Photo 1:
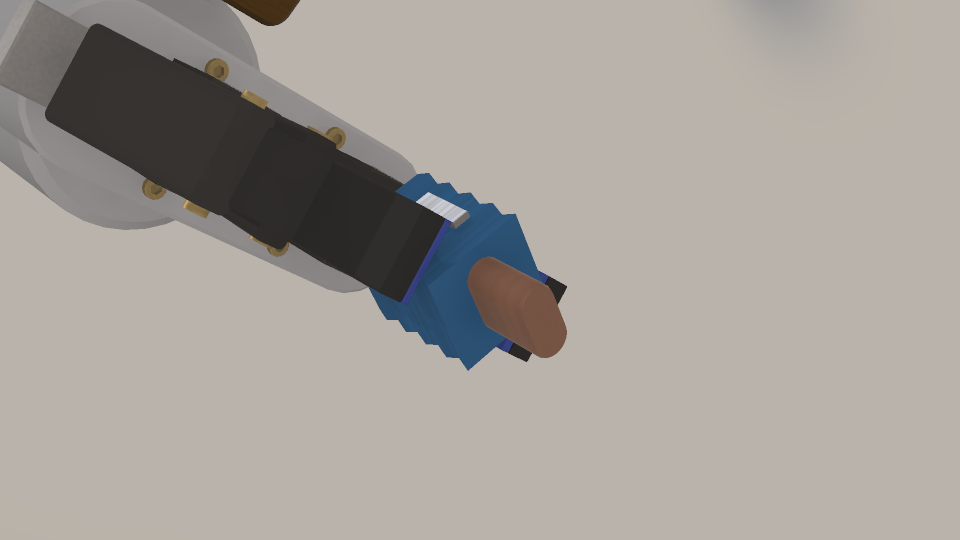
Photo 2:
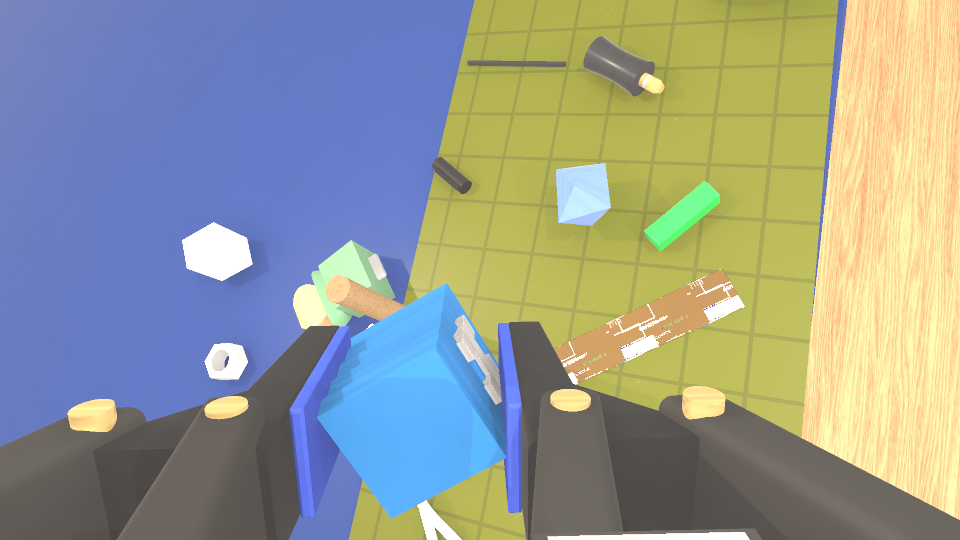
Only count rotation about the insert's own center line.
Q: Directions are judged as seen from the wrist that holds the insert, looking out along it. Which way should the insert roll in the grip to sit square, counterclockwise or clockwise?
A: clockwise

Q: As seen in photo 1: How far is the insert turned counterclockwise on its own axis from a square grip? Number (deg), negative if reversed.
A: -29.7

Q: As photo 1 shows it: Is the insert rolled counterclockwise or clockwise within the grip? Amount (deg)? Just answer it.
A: clockwise, 29.7°
